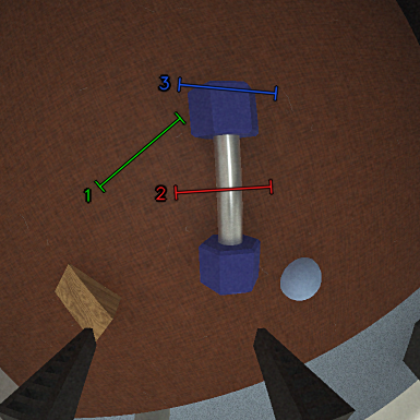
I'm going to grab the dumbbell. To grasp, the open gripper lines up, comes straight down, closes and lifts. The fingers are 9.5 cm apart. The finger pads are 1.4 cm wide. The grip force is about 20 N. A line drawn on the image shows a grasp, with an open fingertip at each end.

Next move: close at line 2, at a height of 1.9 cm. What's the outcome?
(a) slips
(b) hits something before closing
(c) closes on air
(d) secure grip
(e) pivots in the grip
d
